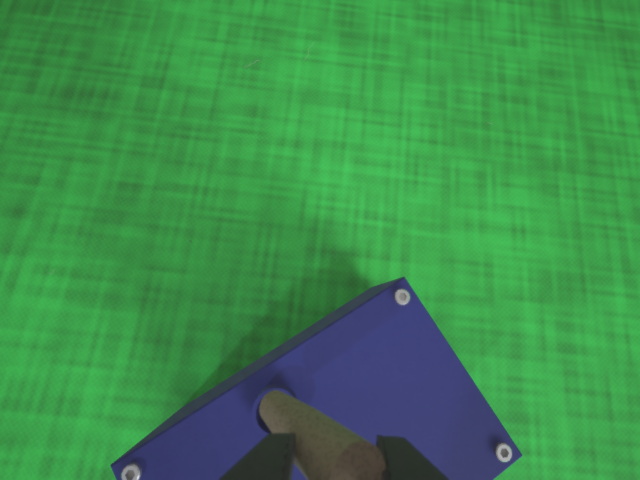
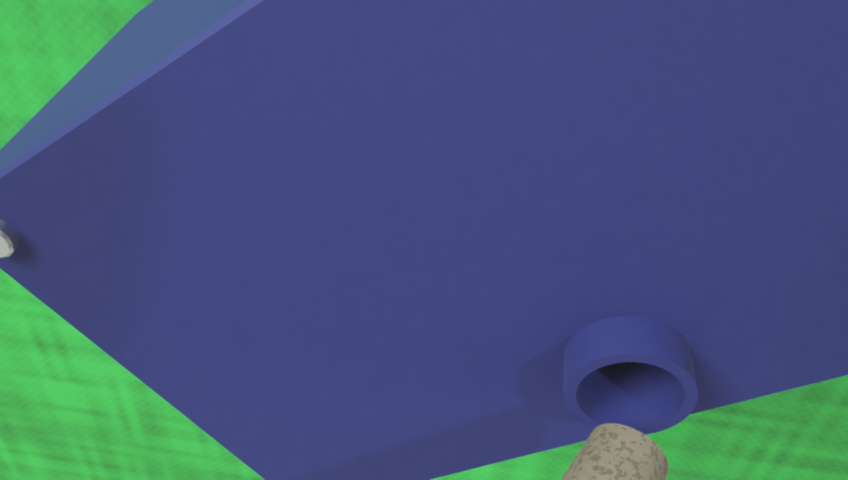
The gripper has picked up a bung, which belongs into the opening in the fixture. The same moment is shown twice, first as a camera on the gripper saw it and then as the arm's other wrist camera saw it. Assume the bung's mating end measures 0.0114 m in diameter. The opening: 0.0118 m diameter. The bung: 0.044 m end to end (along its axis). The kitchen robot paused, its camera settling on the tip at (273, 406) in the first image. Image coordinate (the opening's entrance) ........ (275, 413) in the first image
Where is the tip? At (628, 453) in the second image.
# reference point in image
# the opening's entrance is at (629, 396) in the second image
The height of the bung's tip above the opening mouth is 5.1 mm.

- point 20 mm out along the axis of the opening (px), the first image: (267, 439)
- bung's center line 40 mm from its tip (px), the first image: (347, 470)
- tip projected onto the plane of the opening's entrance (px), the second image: (625, 415)
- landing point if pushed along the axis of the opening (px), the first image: (275, 401)
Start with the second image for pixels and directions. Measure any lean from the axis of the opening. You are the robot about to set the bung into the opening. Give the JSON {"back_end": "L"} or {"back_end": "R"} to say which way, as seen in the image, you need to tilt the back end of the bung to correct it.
{"back_end": "R"}
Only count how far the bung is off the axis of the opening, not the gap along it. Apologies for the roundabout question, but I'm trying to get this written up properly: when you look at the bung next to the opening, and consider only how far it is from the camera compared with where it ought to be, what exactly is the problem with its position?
It's too far from the camera
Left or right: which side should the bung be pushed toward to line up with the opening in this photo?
right
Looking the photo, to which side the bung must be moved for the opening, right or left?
Right
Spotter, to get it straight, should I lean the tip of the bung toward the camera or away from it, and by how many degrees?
Toward the camera, 6°
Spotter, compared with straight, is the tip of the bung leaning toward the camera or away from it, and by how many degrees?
Away from the camera, 6°
